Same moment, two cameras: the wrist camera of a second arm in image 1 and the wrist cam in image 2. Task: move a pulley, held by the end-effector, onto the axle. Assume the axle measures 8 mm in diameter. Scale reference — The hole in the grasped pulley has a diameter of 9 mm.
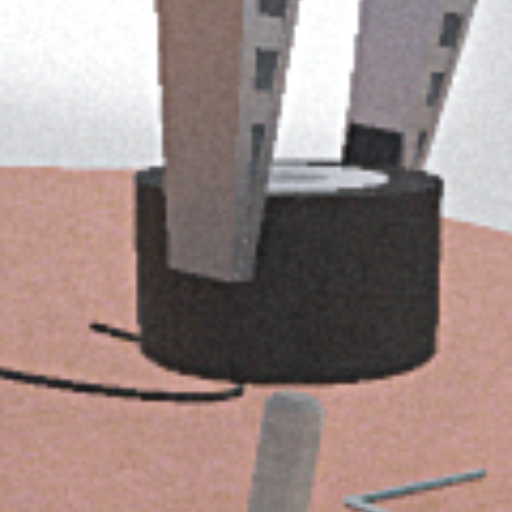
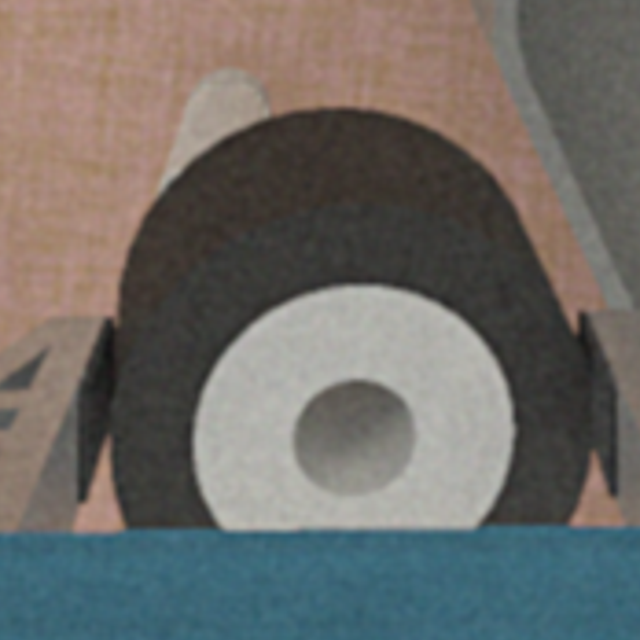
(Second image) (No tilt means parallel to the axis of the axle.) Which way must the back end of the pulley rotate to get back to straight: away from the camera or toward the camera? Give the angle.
Toward the camera, 7°

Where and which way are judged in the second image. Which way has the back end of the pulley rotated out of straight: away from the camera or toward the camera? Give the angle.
Away from the camera, 7°

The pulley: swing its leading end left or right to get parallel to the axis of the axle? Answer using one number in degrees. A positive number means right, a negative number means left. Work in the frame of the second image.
+6

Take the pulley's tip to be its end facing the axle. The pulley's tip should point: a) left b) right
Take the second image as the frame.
b

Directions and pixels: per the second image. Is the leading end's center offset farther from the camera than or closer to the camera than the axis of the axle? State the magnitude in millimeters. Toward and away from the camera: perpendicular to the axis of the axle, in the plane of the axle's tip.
5.7 mm closer
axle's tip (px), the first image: [296, 395]
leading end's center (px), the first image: [288, 352]
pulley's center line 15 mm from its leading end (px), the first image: [288, 224]
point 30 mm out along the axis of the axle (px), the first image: [336, 160]
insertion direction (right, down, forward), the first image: [-0.18, 0.94, 0.30]
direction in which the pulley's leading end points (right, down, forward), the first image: [-0.02, 0.94, 0.34]
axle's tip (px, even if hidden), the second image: [177, 320]
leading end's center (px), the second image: [329, 306]
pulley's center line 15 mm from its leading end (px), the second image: [347, 399]
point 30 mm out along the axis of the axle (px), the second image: [140, 465]
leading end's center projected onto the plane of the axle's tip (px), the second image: [329, 275]
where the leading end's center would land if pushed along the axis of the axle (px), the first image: [277, 418]

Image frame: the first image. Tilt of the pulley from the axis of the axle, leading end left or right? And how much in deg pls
9° right

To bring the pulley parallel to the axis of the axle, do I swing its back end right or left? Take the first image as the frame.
right
